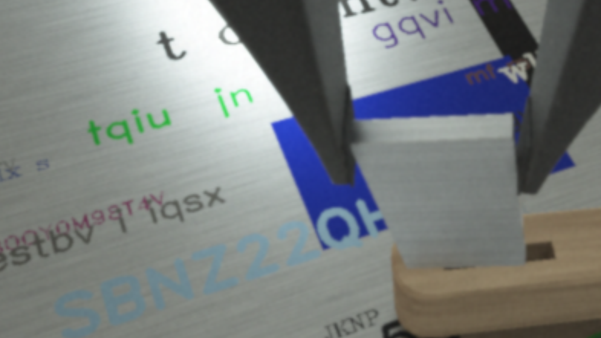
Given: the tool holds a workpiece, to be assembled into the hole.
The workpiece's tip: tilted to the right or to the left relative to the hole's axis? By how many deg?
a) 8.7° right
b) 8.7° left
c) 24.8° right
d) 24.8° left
a
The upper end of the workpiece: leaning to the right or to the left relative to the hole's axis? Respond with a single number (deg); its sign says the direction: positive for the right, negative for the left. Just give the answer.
-8.7
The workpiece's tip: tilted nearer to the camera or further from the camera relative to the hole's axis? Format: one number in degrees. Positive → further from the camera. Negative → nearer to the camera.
6.8
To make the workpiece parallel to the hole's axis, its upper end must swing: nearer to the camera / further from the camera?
further
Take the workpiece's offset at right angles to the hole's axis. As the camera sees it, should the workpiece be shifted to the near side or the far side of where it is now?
the far side
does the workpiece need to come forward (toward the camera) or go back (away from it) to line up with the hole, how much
back, 7.4 mm
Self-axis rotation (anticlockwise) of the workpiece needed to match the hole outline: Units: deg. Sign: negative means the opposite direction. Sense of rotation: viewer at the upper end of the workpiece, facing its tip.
9.6
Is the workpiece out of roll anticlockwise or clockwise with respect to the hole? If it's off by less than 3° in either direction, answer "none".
clockwise
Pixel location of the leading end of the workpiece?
[466, 258]
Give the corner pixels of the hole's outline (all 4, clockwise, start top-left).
[441, 251], [552, 241], [556, 258], [444, 270]
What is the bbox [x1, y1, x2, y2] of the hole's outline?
[441, 241, 556, 270]
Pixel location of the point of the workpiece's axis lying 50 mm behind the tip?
[436, 148]
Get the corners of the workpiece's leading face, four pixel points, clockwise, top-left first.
[408, 250], [525, 247], [525, 265], [407, 269]
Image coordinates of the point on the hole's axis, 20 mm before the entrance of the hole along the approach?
[507, 213]
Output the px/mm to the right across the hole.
3.8
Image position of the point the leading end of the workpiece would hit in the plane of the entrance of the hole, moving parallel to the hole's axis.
[464, 274]
